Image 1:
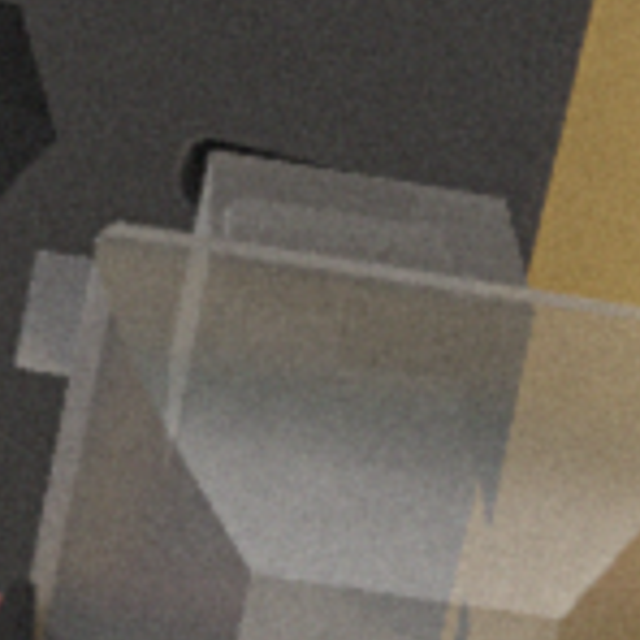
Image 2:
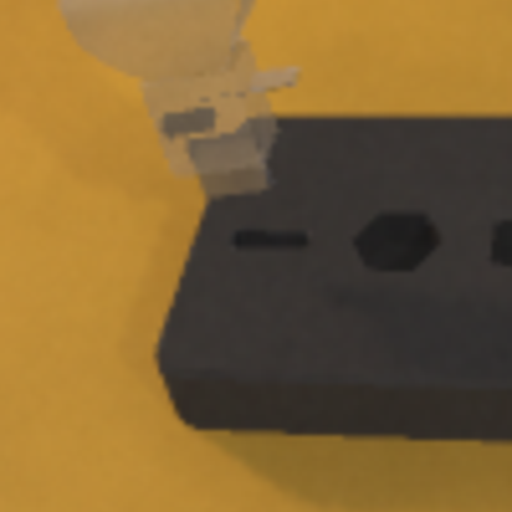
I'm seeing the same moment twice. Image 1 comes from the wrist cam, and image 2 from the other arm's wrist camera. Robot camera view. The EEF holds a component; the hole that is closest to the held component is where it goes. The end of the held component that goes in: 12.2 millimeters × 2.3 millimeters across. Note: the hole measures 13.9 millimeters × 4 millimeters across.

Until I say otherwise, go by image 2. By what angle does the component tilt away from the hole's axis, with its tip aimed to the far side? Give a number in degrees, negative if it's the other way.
-12

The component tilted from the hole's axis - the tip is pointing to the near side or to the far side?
near side

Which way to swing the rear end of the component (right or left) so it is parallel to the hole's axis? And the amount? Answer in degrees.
3 degrees right

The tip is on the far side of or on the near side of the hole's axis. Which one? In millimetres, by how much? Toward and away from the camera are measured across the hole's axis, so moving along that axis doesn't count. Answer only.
1.1 mm to the far side

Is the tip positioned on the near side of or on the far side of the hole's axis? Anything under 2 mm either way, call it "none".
none

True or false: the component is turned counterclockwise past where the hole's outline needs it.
True

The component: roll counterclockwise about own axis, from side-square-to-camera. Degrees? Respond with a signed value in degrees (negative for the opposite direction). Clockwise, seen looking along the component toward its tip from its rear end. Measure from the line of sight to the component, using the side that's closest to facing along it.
-24

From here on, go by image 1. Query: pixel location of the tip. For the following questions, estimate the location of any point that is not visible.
(333, 230)

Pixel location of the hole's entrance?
(295, 194)

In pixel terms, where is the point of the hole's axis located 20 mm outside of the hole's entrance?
(267, 241)

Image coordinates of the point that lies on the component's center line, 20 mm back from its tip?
(347, 361)

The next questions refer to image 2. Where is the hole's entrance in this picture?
(269, 238)

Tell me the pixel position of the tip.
(239, 190)

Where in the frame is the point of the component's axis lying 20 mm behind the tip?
(203, 87)

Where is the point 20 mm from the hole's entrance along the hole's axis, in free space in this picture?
(246, 151)

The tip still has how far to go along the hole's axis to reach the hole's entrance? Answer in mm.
11.5 mm

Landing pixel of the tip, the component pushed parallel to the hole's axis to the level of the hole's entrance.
(253, 238)

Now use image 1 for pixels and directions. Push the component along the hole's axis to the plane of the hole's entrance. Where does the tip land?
(345, 204)
